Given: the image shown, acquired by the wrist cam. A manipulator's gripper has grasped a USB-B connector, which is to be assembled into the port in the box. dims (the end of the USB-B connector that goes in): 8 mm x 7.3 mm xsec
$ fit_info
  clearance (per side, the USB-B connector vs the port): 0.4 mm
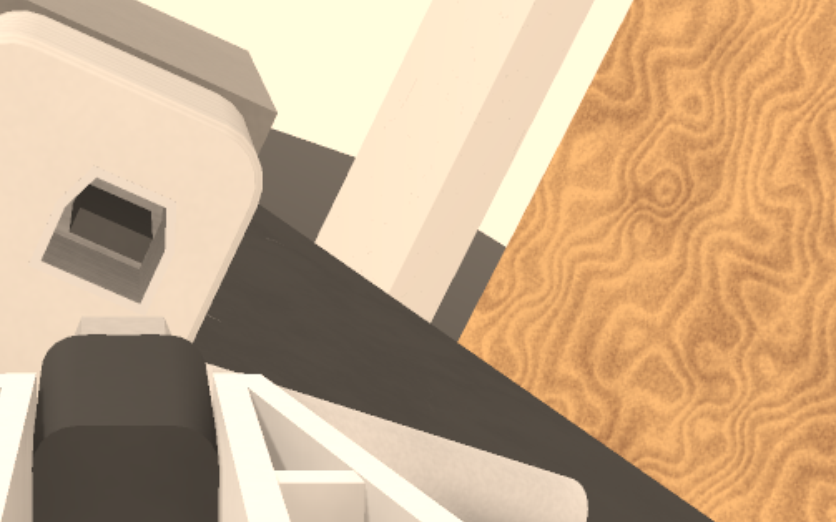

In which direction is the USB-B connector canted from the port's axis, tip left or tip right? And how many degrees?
0°
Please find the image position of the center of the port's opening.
(110, 237)
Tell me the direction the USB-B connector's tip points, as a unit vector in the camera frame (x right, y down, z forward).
[-0.01, -0.28, 0.96]
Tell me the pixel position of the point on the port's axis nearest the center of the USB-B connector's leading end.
(108, 313)
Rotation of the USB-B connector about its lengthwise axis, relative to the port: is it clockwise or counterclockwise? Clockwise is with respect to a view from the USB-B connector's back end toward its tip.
Counterclockwise
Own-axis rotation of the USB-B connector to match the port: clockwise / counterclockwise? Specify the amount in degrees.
24° clockwise
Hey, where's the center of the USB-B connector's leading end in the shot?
(122, 366)
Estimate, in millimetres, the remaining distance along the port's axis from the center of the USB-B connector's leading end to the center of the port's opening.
Hard to tell from nearly end-on: probably 10 to 27 mm. A look from the side would settle it.
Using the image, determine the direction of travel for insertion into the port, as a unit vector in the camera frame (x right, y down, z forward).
[0.00, -0.28, 0.96]
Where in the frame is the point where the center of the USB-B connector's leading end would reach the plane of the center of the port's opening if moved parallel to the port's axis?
(123, 283)
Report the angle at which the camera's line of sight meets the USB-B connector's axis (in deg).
17
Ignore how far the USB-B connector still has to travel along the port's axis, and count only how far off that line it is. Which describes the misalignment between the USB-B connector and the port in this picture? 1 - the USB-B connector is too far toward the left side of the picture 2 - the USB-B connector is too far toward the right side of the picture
2
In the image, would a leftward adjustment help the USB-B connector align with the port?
Yes
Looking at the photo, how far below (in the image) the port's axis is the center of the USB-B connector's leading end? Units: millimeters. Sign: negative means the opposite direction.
3.8
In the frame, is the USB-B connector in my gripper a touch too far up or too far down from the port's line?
down
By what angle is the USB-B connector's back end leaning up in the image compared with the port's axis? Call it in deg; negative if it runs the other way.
0
